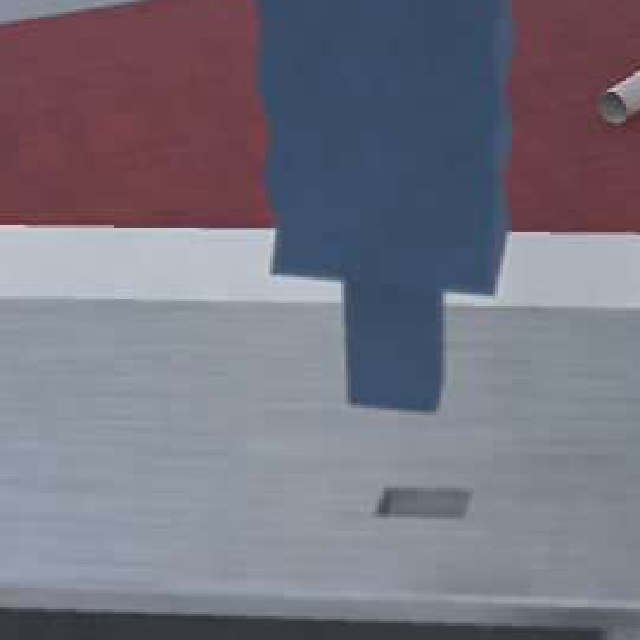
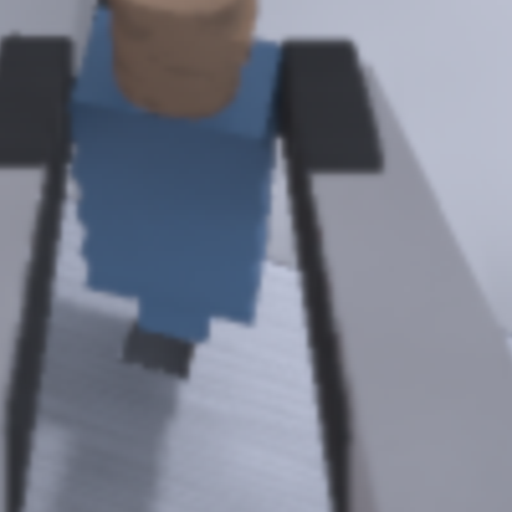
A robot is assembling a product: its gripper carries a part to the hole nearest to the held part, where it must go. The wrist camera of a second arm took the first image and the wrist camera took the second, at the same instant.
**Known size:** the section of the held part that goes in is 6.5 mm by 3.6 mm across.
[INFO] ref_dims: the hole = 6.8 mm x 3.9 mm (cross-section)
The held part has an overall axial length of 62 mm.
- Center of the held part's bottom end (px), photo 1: [396, 394]
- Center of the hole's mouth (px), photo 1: [423, 501]
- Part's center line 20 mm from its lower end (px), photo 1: [391, 171]
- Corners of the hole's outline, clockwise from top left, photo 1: [386, 485], [470, 488], [461, 517], [375, 514]
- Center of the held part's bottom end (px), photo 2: [177, 318]
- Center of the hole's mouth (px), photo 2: [159, 349]
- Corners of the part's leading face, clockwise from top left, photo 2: [147, 292], [214, 307], [207, 345], [139, 329]
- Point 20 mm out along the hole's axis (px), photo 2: [175, 314]
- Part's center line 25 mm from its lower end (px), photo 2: [177, 205]
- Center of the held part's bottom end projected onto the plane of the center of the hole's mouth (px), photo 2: [168, 336]
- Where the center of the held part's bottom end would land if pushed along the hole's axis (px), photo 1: [411, 511]

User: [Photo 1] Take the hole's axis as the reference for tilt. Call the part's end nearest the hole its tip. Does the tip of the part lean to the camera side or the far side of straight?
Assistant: It leans to the far side, by 11°.

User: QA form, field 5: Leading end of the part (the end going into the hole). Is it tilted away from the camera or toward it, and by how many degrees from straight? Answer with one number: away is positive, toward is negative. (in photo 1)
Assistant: 11°

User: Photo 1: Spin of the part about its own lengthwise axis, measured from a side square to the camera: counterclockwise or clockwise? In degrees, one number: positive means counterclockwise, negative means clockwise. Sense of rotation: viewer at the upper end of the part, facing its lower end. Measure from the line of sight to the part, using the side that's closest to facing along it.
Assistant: -11

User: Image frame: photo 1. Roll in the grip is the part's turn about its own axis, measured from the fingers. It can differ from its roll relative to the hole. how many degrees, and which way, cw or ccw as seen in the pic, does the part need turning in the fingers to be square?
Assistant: 12° ccw

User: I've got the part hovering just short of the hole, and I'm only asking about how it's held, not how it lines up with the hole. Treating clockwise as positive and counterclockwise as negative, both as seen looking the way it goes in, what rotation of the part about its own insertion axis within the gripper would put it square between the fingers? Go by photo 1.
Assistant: -12°

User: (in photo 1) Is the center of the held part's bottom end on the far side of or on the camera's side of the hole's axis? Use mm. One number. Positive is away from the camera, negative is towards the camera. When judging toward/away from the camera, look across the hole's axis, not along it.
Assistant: -1.2

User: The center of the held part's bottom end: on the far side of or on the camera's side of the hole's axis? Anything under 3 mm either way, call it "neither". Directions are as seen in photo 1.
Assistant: neither

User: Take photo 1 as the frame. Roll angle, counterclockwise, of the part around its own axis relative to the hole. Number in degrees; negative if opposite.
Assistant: +2

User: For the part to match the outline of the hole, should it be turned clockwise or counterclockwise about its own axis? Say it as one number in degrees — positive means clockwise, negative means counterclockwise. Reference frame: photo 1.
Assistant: +2

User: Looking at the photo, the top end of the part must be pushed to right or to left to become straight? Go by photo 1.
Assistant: left

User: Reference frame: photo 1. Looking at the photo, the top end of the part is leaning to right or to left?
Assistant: right

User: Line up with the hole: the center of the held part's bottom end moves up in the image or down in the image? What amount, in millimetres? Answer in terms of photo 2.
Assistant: 1.2 mm down
